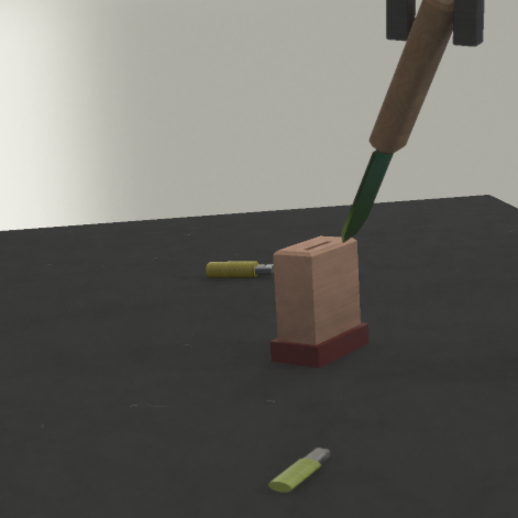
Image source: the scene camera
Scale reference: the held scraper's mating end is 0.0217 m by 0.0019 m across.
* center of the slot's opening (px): x=317, y=245
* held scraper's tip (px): x=349, y=237
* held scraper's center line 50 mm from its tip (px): x=382, y=153
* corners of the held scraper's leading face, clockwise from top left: x=341, y=242, x=355, y=232, x=357, y=233, x=343, y=243
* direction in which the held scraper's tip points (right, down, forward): [-0.20, 0.75, 0.63]
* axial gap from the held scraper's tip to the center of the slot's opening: 0.0032 m
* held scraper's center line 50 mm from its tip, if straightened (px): x=345, y=135
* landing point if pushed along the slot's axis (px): x=349, y=244

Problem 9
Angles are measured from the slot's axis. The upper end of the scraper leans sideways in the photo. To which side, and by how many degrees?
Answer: Right, 19°

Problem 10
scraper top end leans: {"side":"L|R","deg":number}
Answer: {"side":"R","deg":19}

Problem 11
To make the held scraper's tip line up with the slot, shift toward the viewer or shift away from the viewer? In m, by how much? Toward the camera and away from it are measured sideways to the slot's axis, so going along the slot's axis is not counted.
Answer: Unclear from this view: probably between 0.0040 m toward and 0.0090 m away. I'd look again from closer, or from another side.

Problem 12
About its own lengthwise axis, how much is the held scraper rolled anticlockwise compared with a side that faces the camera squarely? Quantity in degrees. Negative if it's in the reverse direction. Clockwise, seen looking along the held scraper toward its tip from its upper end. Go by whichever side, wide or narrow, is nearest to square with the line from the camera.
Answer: -20

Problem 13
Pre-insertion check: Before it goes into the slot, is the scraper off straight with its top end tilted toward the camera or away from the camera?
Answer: Its top end is tilted 26° toward the camera.

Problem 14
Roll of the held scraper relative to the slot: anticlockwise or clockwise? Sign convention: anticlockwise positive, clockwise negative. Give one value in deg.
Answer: +1
